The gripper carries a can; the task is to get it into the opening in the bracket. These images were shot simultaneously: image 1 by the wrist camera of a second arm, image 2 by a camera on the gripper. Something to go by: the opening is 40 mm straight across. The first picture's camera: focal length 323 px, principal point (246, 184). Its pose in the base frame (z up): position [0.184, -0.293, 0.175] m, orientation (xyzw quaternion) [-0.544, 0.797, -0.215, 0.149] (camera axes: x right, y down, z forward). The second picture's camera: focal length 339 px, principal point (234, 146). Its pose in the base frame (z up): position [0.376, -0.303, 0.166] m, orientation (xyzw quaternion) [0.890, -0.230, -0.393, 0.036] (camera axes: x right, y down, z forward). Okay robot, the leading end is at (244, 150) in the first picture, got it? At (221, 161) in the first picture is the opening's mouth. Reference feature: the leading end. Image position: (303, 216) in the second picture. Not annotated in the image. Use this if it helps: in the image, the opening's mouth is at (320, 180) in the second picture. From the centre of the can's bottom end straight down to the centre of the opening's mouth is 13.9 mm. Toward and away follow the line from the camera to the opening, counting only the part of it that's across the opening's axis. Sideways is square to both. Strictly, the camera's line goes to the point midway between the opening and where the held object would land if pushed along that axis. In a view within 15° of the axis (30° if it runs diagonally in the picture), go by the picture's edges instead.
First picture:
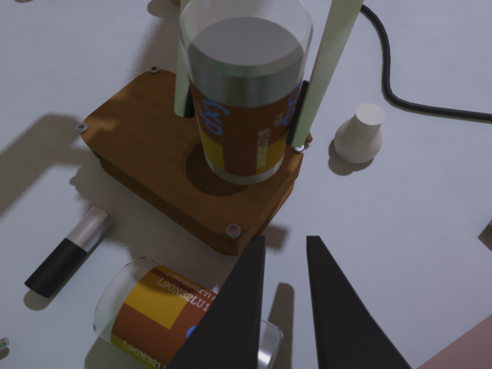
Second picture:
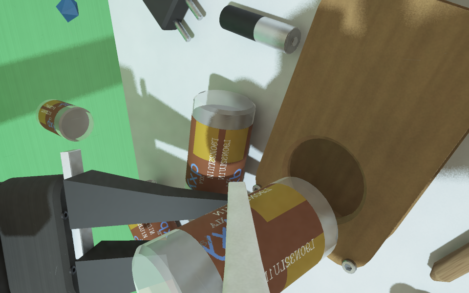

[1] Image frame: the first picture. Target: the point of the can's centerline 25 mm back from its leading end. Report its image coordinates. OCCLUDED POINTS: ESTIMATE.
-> (244, 120)

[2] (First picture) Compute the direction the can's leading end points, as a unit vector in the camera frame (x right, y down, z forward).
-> [-0.01, 0.41, 0.91]

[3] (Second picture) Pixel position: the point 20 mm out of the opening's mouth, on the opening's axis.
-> (296, 195)

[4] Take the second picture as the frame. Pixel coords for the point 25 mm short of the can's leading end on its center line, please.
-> (264, 239)

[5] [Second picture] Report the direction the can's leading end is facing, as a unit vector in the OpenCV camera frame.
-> [0.75, -0.26, 0.60]

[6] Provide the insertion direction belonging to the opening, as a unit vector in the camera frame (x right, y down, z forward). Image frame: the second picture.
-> [0.68, -0.25, 0.69]

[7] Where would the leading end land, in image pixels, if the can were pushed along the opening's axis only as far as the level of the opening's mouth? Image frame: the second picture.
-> (318, 204)

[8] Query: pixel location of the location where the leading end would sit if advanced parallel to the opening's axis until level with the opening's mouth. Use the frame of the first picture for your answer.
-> (244, 166)

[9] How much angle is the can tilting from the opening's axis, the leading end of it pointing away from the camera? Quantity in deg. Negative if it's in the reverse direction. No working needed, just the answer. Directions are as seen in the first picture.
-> 6

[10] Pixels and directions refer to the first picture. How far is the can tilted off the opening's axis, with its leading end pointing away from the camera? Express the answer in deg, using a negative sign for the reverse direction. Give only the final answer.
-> 6

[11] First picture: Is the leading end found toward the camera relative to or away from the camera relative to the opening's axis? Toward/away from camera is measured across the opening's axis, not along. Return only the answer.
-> toward

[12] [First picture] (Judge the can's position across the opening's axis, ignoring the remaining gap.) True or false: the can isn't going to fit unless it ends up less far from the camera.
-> False

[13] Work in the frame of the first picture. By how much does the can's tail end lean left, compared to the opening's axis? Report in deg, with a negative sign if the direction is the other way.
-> 0

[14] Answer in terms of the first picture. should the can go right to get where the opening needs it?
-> no

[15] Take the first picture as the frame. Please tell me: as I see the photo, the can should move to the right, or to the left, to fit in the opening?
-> To the left
